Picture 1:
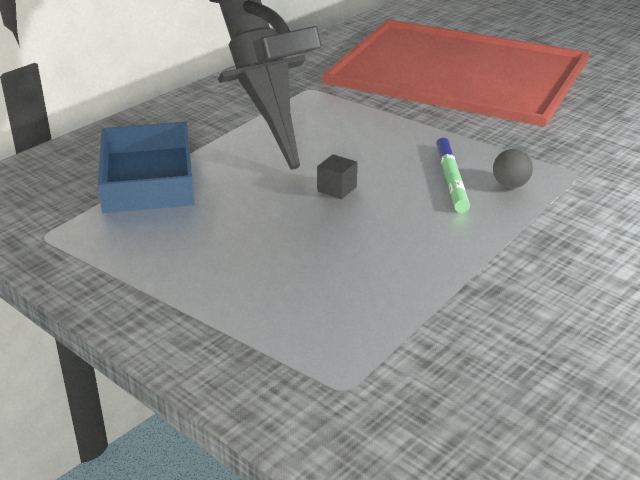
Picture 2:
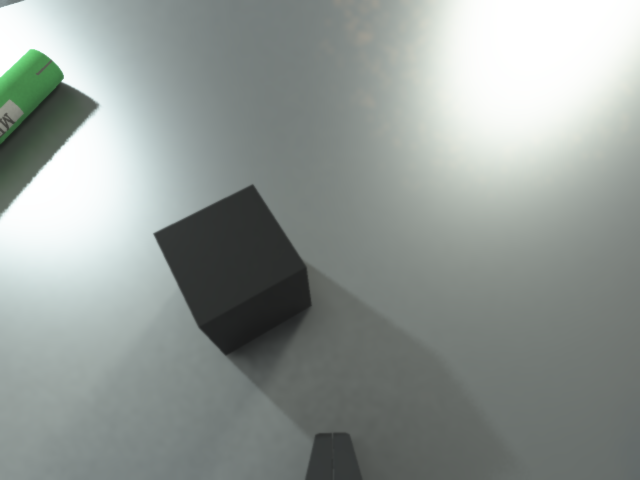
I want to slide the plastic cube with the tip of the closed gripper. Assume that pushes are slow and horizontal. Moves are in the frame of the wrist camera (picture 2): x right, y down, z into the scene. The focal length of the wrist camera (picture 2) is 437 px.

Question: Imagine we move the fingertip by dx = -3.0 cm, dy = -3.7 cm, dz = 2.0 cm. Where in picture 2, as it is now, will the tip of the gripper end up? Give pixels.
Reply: (236, 298)

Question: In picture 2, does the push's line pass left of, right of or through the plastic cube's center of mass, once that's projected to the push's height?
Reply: Left of it

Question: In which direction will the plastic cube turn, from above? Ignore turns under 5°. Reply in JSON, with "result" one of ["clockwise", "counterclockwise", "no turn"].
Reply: {"result": "clockwise"}

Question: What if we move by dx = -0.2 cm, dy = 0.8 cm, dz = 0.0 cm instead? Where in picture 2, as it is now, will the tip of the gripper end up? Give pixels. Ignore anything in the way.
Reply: (326, 472)

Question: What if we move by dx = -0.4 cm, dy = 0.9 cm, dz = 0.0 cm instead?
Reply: (319, 478)
